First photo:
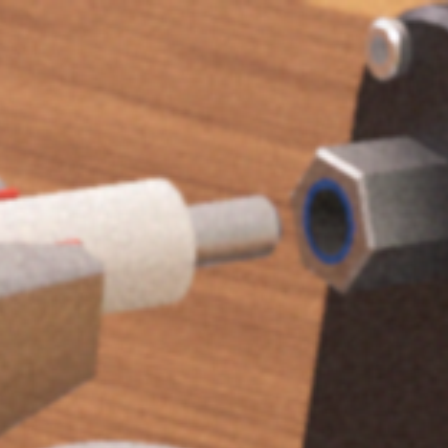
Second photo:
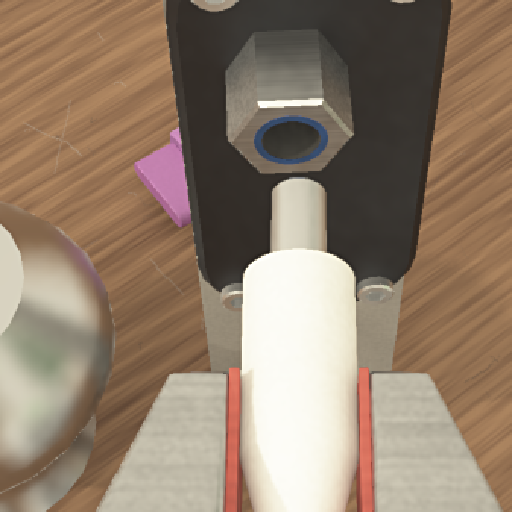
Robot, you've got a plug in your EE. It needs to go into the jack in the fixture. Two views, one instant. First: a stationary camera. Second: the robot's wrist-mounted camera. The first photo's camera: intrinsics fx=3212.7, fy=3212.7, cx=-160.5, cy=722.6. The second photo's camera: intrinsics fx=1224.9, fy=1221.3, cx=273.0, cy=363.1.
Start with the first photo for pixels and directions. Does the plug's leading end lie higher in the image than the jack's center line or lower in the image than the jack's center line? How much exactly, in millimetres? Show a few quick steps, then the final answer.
Tip at (270, 225), jack at (328, 221)
Gap along the axis ≈ 6.9 mm
Pushed straight in, it lands at (332, 216)
Its miss has a component of 4.5 px up in the image
Scale that way ≈ 11.08 px/mm
Offset = 4.5 / 11.08 = 0.4 mm
So: 0.4 mm higher
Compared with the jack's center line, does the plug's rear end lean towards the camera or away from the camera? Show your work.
Tip at (270, 225)
10 mm back along its center line: (173, 240)
If it were straight, that would be at (176, 239)
The difference has a component of 3.5 px away from the camera
At about 6.09 px/mm, that's 3.5 / 6.09 = 0.6 mm
Its rear end leans asin(0.6 / 10) = 3° that way, so its tip points towards the camera
So: away
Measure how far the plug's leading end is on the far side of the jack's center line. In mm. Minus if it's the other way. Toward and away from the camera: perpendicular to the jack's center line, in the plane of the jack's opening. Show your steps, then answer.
The first photo: tip at (270, 225), jack at (328, 221)
The second photo: tip at (298, 188), jack at (291, 140)
Let g be the gap along the axis, d the offset away from the first photo's camera, and s the offset downward in the first photo
s ≈ -0.4 mm
In the first photo it looks 5.2 mm out along the axis: 0.82 g + 0.58 d = 5.2
In the second photo it looks 0.5 mm across the axis (right is positive): -0.91 d + 0.41 s = 0.5
Solving: g = 6.9 mm, d = -0.7 mm
So: -0.7
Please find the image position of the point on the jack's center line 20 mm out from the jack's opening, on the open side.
(143, 249)
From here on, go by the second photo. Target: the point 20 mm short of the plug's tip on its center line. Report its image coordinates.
(299, 360)
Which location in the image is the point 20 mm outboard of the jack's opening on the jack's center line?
(301, 300)
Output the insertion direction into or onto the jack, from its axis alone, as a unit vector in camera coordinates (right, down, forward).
[-0.04, -0.87, 0.49]
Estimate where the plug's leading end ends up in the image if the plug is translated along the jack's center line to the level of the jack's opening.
(295, 136)
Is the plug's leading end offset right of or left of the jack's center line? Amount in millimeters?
0.5 mm right
